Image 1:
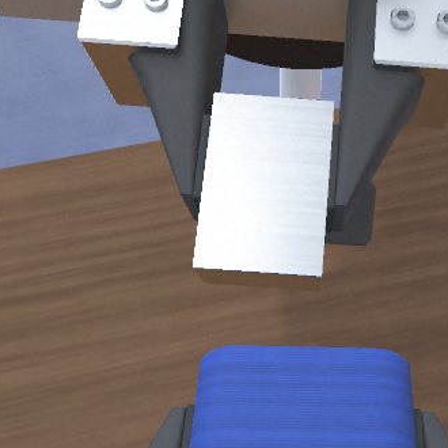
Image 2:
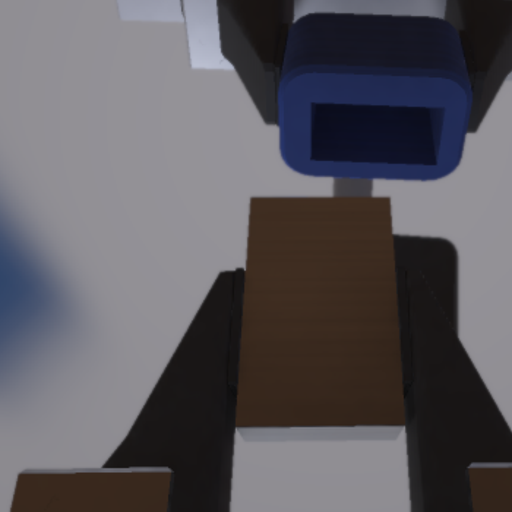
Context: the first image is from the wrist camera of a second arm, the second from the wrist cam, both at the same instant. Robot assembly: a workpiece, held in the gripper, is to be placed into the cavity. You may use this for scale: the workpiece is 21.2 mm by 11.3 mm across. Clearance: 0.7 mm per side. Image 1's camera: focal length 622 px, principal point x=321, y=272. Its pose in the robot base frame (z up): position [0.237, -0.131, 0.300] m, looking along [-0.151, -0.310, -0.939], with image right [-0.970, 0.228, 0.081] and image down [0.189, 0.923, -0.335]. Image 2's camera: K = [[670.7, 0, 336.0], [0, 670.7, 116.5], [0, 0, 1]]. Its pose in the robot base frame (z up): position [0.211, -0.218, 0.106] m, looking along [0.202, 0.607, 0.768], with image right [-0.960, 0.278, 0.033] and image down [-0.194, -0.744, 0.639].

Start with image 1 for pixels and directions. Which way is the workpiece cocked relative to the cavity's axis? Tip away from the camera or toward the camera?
Away

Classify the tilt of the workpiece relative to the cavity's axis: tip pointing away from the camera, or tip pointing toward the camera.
Away

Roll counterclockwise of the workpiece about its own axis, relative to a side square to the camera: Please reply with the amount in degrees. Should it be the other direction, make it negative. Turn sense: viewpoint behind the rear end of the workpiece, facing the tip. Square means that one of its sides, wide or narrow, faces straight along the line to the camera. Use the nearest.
-5

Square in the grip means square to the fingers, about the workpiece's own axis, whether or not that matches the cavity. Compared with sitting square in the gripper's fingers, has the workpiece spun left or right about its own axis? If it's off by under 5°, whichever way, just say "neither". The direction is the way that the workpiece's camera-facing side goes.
neither

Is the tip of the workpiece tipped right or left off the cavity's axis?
Left

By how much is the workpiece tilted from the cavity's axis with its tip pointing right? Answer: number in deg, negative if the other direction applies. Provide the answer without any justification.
-2

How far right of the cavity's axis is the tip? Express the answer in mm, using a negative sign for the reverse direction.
-9

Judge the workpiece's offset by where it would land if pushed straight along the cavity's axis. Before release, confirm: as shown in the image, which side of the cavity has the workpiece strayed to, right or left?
Left

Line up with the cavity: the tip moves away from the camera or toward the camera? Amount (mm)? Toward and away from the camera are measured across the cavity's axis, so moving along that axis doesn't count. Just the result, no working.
Away, 3 mm
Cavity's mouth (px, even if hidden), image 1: x=308, y=374
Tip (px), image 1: x=259, y=280
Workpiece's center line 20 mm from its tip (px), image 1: x=270, y=172
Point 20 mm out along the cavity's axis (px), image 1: x=310, y=272
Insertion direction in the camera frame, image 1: [-0.01, 0.83, -0.55]
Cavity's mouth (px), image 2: x=375, y=135
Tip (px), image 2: x=320, y=212
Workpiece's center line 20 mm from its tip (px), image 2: x=320, y=340
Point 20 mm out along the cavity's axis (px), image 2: x=378, y=217
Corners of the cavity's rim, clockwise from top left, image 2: x=310, y=102, x=445, y=107, x=436, y=165, x=310, y=160
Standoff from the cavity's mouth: 16 mm
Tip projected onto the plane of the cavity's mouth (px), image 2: x=324, y=149
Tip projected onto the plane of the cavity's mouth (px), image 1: x=253, y=364

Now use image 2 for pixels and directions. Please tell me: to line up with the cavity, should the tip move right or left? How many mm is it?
Right, 9 mm

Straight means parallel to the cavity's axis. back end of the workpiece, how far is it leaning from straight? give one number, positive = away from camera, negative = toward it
+19°

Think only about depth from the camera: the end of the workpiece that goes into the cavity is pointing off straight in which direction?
Toward the camera
